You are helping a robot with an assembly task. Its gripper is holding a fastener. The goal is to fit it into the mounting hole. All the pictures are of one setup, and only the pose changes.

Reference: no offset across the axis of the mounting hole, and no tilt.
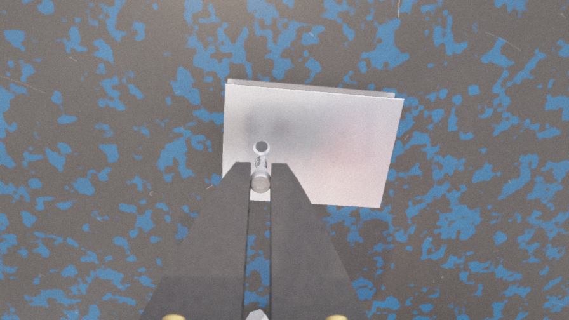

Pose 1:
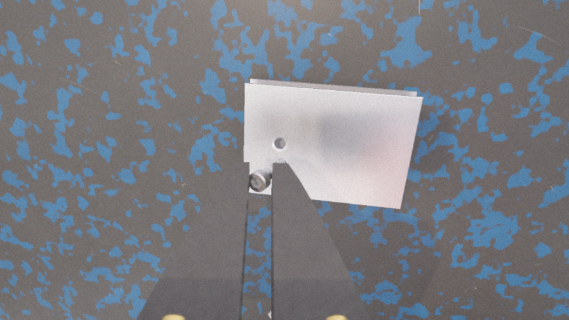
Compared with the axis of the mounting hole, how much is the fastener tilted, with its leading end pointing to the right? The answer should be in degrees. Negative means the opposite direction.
18
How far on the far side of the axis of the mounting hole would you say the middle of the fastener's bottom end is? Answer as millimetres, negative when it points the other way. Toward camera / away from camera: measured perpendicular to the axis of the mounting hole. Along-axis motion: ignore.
-2
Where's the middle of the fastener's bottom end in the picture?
(282, 163)

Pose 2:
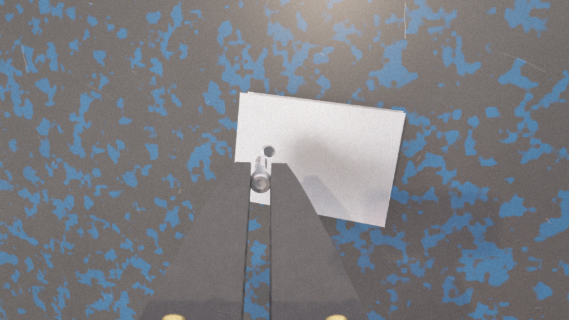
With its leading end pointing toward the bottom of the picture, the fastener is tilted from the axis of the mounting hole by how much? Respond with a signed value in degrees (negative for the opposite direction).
-10
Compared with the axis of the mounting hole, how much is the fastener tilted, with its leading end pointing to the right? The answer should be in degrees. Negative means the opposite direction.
-16
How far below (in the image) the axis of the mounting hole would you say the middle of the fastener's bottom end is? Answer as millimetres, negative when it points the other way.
-2
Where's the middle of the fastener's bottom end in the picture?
(261, 160)
